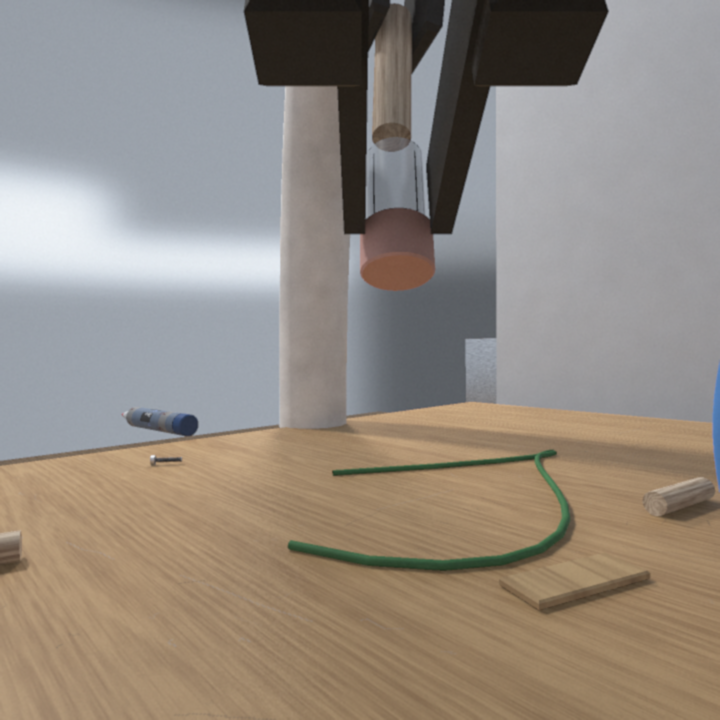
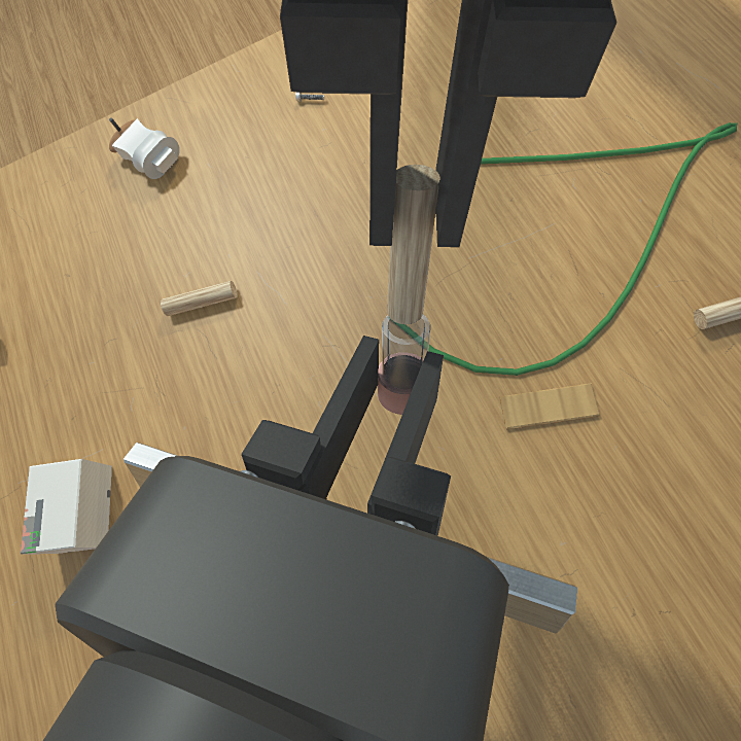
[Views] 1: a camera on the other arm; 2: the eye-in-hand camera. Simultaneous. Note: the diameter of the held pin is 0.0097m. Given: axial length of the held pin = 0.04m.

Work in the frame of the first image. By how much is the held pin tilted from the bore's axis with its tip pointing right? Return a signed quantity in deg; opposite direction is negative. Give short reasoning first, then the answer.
Tip at (391,137)
30 mm back along its center line: (393,47)
If it were straight, that would be at (389,48)
The difference has a component of 4.1 px right
At about 3.8 px/mm, that's 4.1 / 3.8 = 1.1 mm
Its back end leans asin(1.1 / 30) = 2° that way, so its tip points left
=> -2
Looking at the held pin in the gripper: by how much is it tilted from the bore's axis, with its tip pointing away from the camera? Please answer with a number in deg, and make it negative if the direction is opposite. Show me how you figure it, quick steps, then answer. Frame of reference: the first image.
Tip at (391,137)
30 mm back along its center line: (393,47)
If it were straight, that would be at (389,48)
The difference has a component of 0.8 px toward the camera
At about 3.47 px/mm, that's 0.8 / 3.47 = 0.2 mm
Its back end leans asin(0.2 / 30) = 0° that way
=> 0
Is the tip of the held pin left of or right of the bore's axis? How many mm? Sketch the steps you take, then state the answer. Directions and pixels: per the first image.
Tip at (391,137), bore at (394,156)
Gap along the axis ≈ 5.6 mm
Pushed straight in, it lands at (392,156)
Its miss has a component of 2.1 px left
Scale that way ≈ 4.17 px/mm
Offset = 2.1 / 4.17 = 0.5 mm
=> Left, 0.5 mm
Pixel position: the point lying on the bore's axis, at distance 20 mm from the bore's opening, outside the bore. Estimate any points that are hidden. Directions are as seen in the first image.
(392,93)
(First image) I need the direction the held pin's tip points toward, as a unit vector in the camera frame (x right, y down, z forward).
[-0.04, 0.94, -0.33]
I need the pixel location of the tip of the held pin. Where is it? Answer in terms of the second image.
(404,311)
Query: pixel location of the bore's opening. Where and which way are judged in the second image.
(406,325)
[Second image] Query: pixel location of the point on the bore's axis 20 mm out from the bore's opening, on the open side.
(409,268)
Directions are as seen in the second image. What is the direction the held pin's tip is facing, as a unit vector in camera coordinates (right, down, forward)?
[-0.01, 0.61, 0.79]
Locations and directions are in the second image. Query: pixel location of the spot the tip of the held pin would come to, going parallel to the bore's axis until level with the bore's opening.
(404,325)
